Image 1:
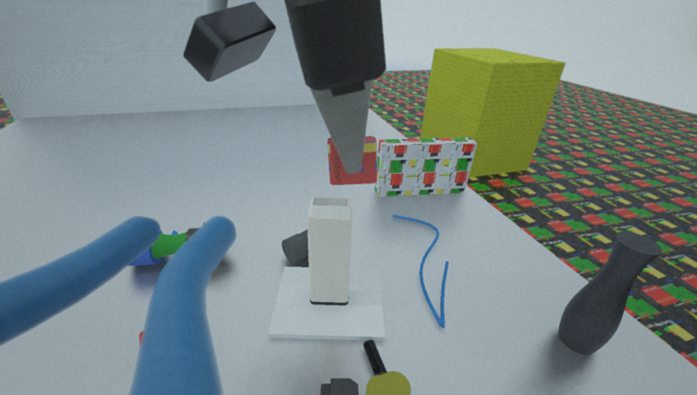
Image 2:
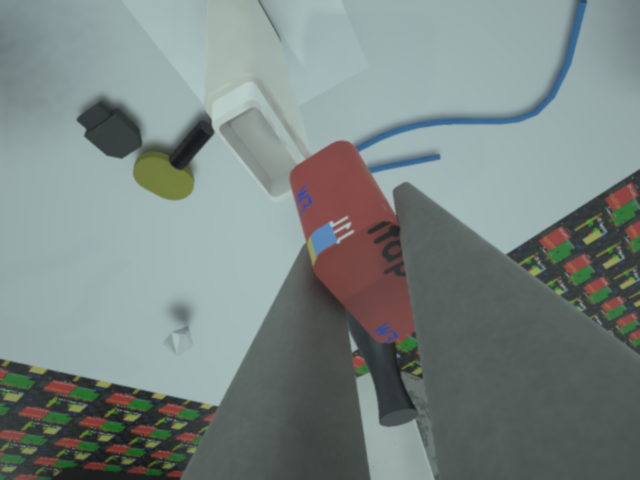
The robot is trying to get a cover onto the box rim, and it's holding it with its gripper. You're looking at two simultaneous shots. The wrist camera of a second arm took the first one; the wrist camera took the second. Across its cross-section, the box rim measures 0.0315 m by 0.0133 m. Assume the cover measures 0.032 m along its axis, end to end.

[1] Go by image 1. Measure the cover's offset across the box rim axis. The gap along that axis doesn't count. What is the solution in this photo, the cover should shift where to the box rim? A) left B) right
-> A
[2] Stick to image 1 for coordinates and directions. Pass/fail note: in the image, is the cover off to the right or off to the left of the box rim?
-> Off to the right
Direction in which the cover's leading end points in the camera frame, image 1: [0.03, 0.89, 0.46]
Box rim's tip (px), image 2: (265, 156)
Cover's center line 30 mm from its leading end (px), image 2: (382, 282)
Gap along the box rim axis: 12.7 mm
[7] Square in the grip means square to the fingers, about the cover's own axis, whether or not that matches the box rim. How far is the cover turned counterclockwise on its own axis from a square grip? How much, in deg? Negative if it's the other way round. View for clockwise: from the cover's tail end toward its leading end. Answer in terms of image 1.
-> -8
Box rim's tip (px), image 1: (330, 201)
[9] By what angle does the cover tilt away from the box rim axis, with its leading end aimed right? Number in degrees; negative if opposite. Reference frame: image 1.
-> 4
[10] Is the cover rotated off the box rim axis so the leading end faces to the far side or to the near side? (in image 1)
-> Near side
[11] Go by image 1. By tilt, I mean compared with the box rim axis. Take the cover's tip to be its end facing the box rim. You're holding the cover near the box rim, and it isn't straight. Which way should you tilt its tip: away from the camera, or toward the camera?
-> away
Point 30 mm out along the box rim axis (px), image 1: (330, 167)
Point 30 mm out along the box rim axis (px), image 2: (277, 234)
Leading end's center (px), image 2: (348, 203)
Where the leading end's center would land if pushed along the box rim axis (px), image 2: (338, 175)
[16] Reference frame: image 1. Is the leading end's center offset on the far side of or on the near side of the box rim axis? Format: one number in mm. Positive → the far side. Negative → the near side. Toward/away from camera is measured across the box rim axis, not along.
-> 14.1
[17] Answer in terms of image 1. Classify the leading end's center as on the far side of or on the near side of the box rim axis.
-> Far side
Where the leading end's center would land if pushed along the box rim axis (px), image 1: (352, 193)
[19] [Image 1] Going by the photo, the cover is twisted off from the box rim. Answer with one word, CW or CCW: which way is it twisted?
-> CCW
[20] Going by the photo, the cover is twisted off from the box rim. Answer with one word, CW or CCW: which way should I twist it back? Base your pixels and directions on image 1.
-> CW
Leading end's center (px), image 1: (352, 179)
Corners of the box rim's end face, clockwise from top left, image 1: (311, 196), (350, 198), (350, 207), (309, 205)
